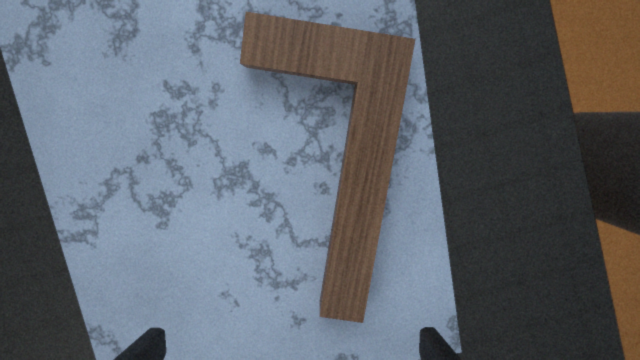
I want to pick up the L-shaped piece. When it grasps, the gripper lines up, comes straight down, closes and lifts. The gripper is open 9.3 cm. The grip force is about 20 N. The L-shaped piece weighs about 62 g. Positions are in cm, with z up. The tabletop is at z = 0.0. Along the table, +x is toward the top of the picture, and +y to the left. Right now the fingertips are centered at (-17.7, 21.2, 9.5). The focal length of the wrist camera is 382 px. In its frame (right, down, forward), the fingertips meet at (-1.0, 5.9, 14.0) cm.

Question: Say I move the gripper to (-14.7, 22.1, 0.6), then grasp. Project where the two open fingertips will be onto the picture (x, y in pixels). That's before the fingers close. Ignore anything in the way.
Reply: (207, 206) and (366, 205)

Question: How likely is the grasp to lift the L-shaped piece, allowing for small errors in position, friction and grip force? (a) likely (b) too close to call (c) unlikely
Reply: c

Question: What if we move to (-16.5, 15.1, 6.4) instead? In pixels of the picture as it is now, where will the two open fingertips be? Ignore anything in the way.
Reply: (330, 275) and (540, 275)

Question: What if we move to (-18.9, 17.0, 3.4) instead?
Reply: (293, 296) and (469, 296)

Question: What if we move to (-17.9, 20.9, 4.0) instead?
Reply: (215, 281) and (397, 281)
